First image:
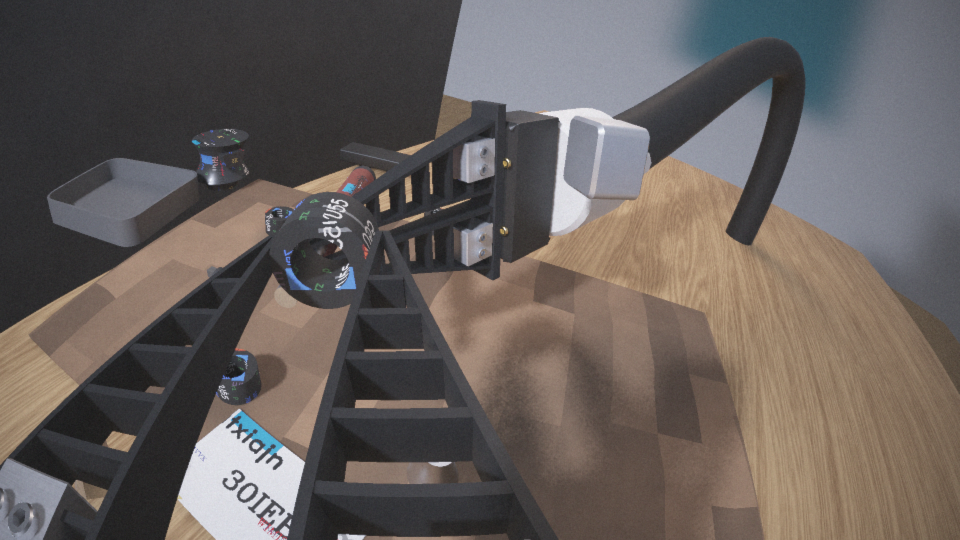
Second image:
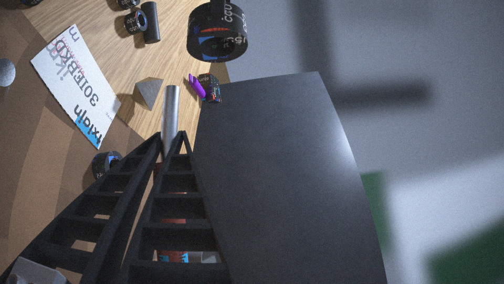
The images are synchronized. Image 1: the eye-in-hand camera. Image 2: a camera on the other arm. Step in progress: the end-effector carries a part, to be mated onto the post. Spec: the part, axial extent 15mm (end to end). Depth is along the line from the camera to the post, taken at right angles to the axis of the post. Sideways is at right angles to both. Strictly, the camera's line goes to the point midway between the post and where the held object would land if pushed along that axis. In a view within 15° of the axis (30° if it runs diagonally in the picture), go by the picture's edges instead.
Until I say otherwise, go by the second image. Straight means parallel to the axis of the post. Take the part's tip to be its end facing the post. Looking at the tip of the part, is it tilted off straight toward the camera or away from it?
Away

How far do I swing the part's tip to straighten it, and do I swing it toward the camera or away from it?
2°, toward the camera

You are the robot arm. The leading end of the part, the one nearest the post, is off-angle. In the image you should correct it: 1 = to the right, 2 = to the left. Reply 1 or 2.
2

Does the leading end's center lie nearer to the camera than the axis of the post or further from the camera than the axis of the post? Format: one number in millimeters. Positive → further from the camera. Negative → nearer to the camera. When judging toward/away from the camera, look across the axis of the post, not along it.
-26

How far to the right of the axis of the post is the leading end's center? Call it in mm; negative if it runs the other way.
19

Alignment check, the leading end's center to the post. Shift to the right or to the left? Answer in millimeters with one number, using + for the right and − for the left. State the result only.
-19
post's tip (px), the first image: (285, 297)
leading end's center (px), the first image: (333, 235)
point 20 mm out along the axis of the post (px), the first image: (261, 338)
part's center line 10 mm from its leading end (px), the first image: (324, 255)
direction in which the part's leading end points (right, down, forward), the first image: [-0.07, -0.53, 0.84]
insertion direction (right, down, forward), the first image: [-0.03, -0.51, 0.86]
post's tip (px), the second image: (172, 88)
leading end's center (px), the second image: (217, 47)
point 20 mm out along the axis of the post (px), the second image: (175, 55)
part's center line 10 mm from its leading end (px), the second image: (217, 29)
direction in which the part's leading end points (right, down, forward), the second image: [0.08, 0.98, -0.18]
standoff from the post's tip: 6 mm
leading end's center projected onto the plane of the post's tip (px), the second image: (216, 60)
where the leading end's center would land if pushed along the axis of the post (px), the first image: (339, 225)
